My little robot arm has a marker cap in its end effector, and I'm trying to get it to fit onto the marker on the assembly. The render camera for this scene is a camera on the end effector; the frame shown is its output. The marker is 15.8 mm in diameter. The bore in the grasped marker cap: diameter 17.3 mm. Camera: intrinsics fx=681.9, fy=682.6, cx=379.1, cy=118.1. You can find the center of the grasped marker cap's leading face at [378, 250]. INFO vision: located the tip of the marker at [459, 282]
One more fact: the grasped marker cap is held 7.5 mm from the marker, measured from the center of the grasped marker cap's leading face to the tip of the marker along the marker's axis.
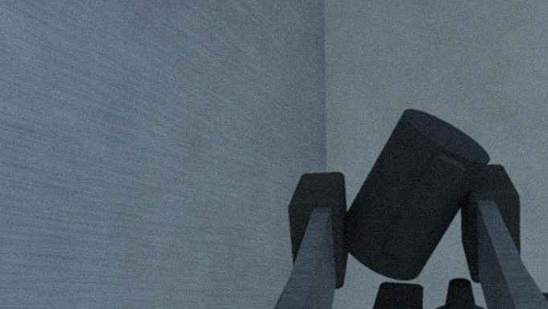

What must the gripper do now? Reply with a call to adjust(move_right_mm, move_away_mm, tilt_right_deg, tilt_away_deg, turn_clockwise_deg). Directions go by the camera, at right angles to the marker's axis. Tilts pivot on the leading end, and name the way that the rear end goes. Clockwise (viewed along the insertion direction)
adjust(17.2, -0.9, -31, 4, 0)
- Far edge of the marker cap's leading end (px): [382, 230]
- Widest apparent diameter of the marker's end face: 22 px
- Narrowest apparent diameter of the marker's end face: 10 px
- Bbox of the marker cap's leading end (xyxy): [337, 221, 419, 281]
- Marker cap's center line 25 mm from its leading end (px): [435, 154]
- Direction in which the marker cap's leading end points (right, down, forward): [-0.47, 0.84, 0.27]
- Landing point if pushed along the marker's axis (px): [380, 282]
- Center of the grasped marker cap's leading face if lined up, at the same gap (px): [459, 250]
